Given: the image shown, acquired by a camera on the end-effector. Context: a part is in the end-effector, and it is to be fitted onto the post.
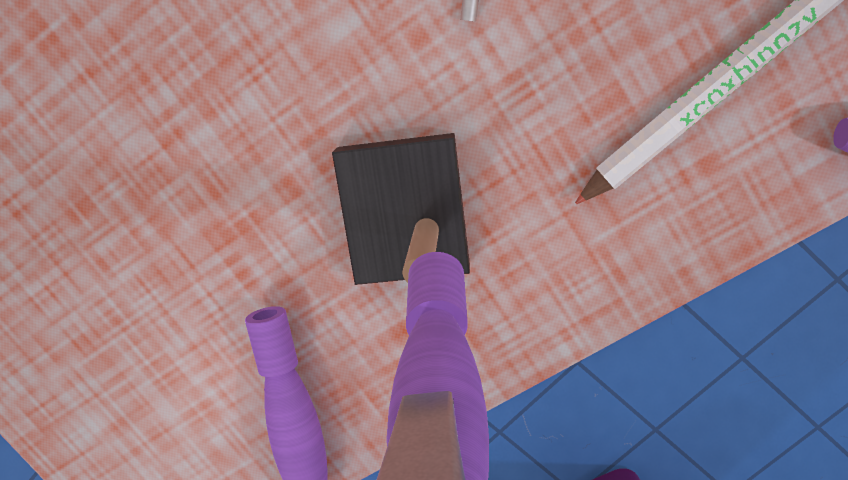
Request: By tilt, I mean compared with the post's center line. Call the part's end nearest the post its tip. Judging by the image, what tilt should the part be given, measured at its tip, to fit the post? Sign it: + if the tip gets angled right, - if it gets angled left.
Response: 5°
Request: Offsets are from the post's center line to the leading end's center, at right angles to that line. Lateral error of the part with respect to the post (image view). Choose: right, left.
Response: Right
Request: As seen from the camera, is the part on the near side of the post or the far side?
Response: near
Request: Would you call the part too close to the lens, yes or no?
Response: Yes
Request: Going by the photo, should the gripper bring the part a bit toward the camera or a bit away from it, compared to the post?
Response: A bit away from the camera, 4 mm.
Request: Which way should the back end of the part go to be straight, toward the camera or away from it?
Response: Toward the camera, by 13°.
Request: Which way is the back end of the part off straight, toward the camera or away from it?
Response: Away from the camera, by 13°.
